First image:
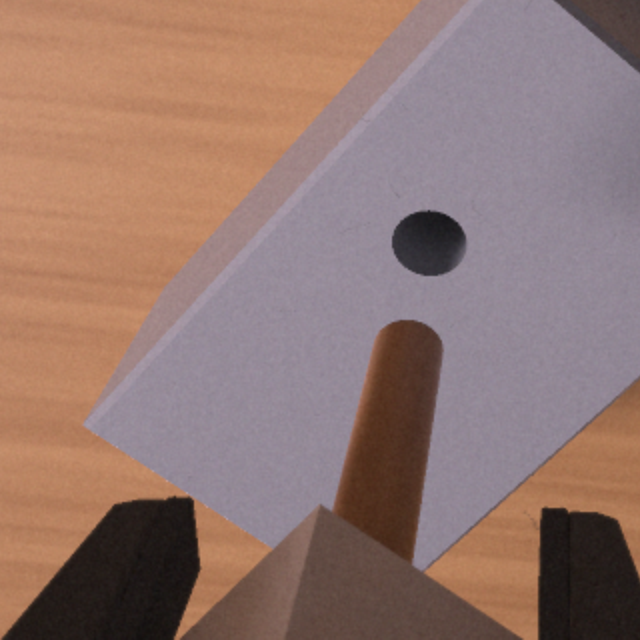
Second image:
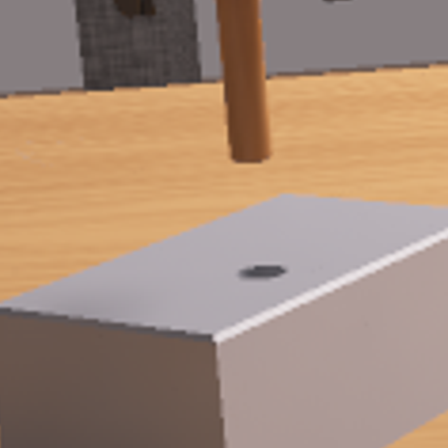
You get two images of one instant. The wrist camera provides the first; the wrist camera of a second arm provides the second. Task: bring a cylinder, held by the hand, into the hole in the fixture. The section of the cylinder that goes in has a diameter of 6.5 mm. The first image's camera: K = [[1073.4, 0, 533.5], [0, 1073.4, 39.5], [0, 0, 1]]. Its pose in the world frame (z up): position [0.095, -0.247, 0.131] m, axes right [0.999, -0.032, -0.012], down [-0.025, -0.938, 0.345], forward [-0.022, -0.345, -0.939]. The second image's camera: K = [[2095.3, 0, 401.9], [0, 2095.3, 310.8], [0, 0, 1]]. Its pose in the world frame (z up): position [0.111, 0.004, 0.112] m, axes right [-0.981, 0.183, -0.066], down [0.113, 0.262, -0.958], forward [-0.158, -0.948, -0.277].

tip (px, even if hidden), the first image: (409, 345)
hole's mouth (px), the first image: (429, 243)
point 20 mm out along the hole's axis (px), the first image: (406, 358)
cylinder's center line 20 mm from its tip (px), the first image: (377, 508)
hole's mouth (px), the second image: (261, 272)
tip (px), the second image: (251, 160)
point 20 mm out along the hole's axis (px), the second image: (249, 145)
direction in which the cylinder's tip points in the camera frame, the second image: [0.07, 0.96, 0.28]
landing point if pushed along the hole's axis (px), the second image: (261, 272)
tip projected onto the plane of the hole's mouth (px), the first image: (428, 246)
